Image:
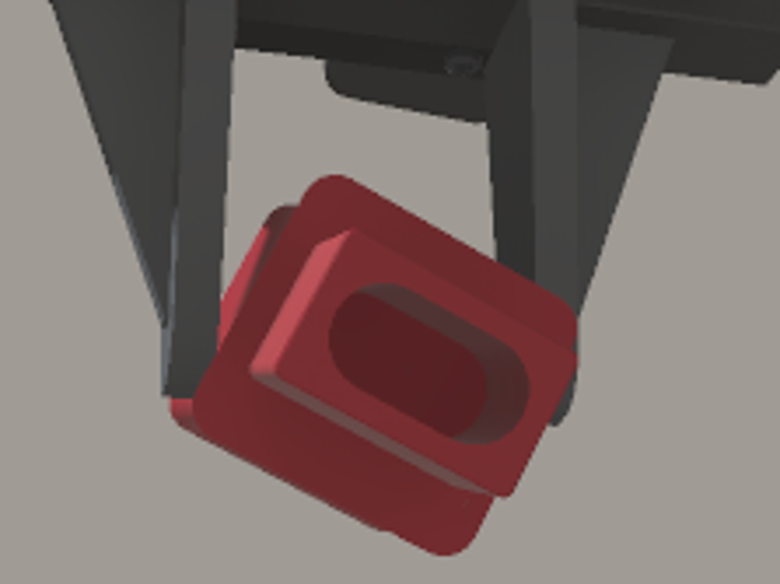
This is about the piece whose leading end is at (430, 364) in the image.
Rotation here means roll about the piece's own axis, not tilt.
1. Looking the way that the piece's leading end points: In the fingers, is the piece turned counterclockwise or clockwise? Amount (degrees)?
Counterclockwise, 24°
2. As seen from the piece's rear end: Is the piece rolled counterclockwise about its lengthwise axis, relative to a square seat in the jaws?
Yes
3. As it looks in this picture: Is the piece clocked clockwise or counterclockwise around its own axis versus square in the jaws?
Clockwise
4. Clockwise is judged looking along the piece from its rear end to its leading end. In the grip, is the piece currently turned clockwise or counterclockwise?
Counterclockwise
